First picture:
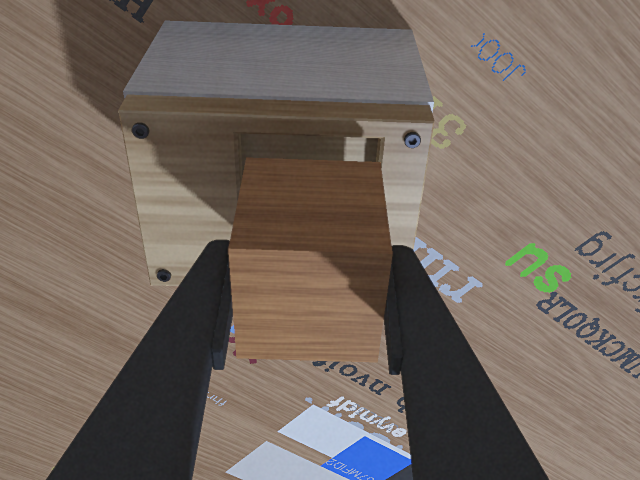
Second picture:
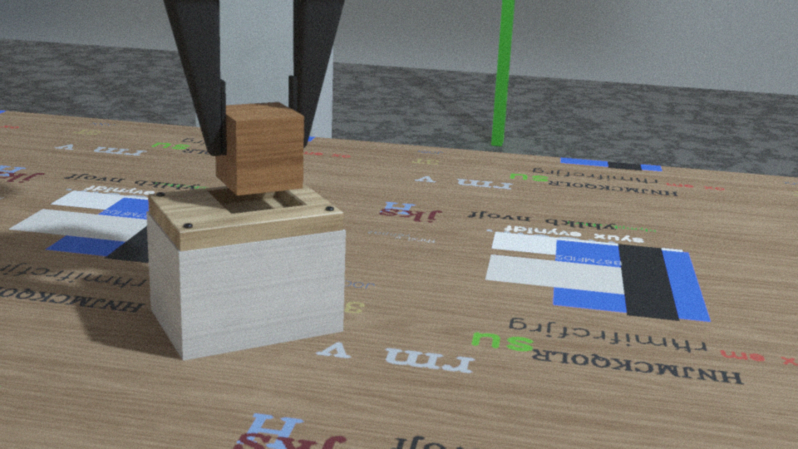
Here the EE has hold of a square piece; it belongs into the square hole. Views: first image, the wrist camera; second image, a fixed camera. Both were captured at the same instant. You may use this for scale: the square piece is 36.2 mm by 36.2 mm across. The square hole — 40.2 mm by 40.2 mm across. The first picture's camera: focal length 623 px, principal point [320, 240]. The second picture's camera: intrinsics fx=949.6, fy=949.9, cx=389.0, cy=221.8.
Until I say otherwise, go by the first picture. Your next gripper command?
Shift the square piece 1.4 mm to the left. Then guide it straight in.
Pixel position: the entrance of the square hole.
[307, 197]
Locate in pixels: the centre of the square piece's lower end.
[311, 214]
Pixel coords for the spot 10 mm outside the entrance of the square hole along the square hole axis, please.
[306, 217]
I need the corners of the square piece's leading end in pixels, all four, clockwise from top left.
[246, 157], [380, 162], [369, 264], [250, 260]
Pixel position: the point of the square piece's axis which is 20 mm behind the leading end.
[310, 259]
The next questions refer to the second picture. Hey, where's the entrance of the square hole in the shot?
[256, 197]
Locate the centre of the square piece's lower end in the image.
[258, 182]
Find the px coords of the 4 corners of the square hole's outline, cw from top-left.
[209, 190], [278, 183], [305, 204], [232, 213]
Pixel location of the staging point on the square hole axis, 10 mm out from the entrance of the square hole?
[256, 179]
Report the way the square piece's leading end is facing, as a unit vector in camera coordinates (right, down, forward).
[-0.04, 0.94, 0.33]
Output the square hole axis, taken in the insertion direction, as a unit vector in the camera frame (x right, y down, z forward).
[-0.04, 0.94, 0.33]
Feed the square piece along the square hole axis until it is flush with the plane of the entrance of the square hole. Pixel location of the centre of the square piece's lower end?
[258, 197]
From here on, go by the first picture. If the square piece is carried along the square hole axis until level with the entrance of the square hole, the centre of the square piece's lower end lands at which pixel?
[312, 197]
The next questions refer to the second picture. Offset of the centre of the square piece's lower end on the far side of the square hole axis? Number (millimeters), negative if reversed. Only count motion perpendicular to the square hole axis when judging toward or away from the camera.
0.5
